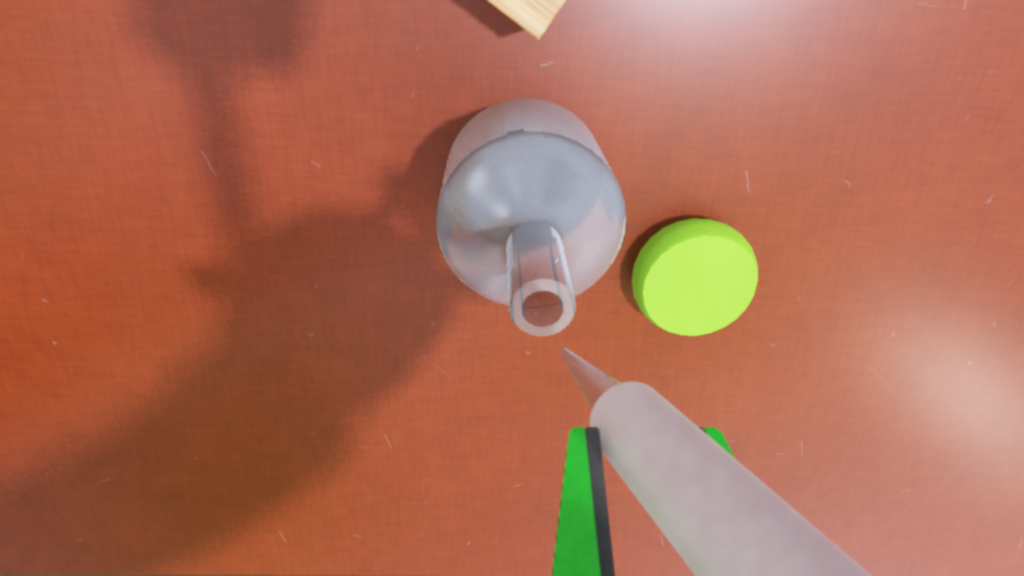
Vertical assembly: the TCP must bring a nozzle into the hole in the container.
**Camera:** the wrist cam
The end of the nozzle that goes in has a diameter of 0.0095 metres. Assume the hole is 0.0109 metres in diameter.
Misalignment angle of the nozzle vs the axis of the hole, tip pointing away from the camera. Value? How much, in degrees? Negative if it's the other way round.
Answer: 14
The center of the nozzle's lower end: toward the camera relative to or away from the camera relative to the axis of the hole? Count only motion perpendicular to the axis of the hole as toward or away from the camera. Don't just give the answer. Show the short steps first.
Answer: Tip at (563, 351), hole at (542, 309)
Gap along the axis ≈ 17.2 mm
Pushed straight in, it lands at (557, 313)
Its miss has a component of 6.7 px away from the camera
Scale that way ≈ 3.3 px/mm
Offset = 6.7 / 3.3 = 2.0 mm
Answer: away
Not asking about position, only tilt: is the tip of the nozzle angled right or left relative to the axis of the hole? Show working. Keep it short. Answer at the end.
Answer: Tip at (563, 351)
50 mm back along its center line: (658, 451)
If it were straight, that would be at (594, 526)
The difference has a component of 73.2 px right
At about 6.26 px/mm, that's 73.2 / 6.26 = 11.7 mm
Its back end leans asin(11.7 / 50) = 14° that way, so its tip points left
Answer: left
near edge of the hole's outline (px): (539, 291)
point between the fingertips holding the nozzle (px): (642, 431)
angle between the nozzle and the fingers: 37 deg
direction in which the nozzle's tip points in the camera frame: [-0.22, -0.22, 0.95]
